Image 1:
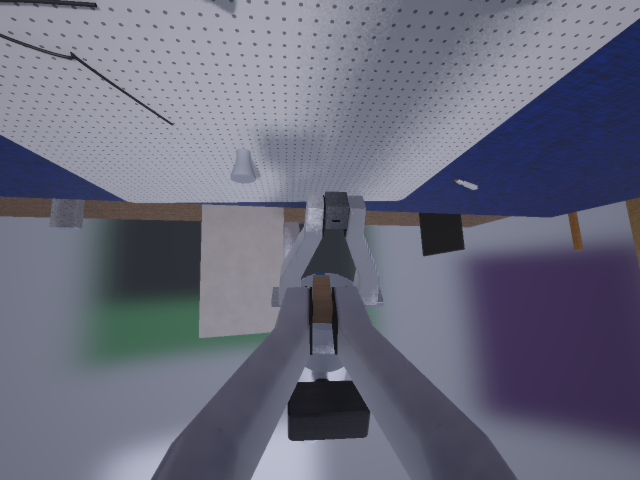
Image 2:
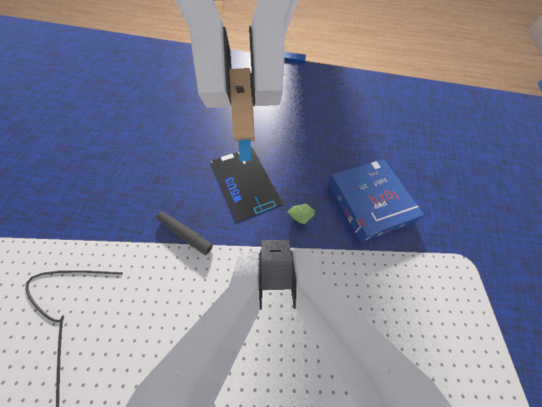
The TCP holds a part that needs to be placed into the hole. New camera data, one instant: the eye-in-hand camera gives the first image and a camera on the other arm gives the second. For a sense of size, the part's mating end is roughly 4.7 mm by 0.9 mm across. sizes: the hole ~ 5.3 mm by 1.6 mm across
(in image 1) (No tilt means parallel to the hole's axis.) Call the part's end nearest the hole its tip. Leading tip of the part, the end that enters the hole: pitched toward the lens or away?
Away
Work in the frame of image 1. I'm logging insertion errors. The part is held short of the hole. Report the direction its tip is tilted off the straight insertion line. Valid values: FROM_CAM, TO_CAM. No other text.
FROM_CAM
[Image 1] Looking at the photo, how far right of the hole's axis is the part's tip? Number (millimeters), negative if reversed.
-10.9
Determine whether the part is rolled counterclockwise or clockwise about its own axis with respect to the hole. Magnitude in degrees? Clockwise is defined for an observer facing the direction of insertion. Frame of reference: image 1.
Can't tell exactly from this view: probably between 14 deg clockwise and 24 deg counterclockwise. A closer look or another angle would help.
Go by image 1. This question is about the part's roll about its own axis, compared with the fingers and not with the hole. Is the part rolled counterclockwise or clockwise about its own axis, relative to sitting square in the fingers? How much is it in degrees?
Hard to tell from this view: probably between 14 deg clockwise and 24 deg counterclockwise. A closer look or another angle would help.
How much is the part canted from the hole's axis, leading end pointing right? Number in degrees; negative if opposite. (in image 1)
-1
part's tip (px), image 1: [320, 273]
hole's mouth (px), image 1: [336, 220]
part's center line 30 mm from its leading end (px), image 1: [322, 311]
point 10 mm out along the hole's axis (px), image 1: [337, 231]
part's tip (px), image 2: [245, 161]
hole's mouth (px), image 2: [275, 250]
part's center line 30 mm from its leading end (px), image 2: [241, 80]
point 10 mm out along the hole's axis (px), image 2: [275, 231]
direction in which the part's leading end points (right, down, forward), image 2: [0.05, 1.00, 0.05]
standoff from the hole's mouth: 40.8 mm
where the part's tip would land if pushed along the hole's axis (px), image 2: [250, 252]
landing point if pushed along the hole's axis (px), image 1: [317, 221]
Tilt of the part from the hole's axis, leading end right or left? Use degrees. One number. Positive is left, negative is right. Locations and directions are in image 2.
-1
